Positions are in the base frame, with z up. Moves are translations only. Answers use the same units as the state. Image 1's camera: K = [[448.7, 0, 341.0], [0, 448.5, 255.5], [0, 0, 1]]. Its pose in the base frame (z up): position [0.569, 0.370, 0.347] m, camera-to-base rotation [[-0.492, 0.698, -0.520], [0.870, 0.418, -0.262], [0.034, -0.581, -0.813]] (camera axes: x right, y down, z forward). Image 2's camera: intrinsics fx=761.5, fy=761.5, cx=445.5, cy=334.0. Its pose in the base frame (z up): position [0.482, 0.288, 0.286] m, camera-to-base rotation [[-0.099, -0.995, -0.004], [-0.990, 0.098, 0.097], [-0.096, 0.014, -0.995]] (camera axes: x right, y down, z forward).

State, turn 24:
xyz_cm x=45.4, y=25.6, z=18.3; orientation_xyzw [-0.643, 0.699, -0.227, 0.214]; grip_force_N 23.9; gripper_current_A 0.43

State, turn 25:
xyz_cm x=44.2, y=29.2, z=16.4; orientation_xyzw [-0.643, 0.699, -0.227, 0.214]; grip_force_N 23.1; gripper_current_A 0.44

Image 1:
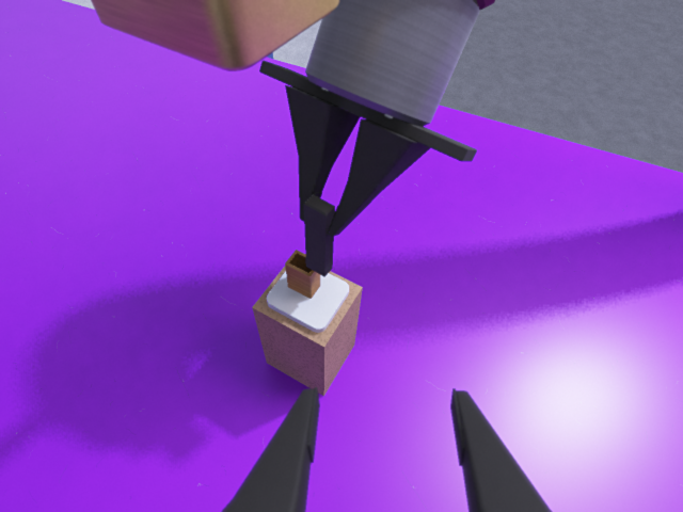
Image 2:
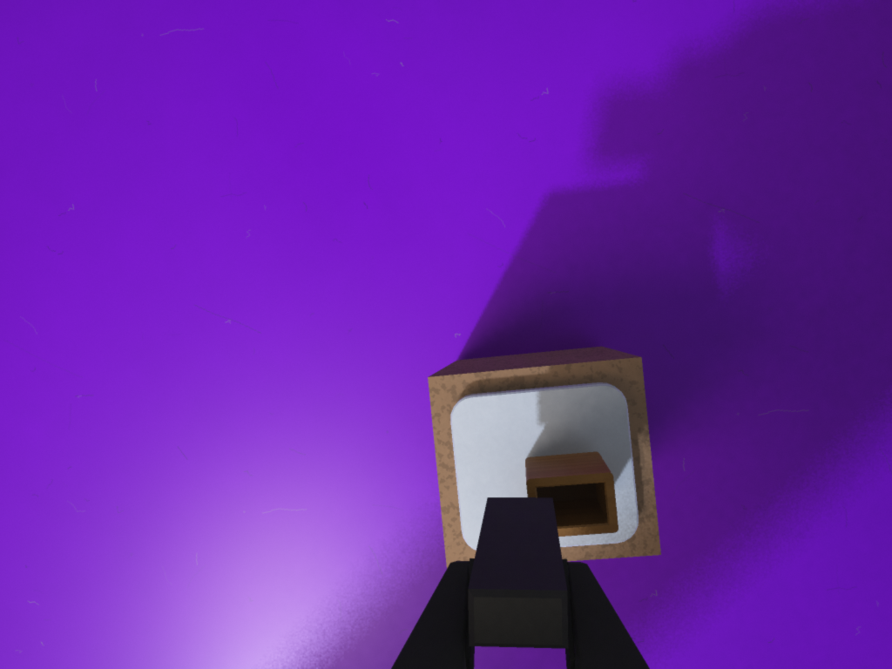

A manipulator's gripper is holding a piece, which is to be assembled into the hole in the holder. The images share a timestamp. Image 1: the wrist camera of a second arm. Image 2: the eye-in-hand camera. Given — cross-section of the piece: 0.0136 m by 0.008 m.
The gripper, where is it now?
x=44.2, y=29.2, z=16.4
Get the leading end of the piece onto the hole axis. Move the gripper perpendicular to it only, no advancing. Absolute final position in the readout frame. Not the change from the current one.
x=44.3, y=28.1, z=16.4
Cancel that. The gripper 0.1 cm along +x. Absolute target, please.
x=44.3, y=29.2, z=16.4
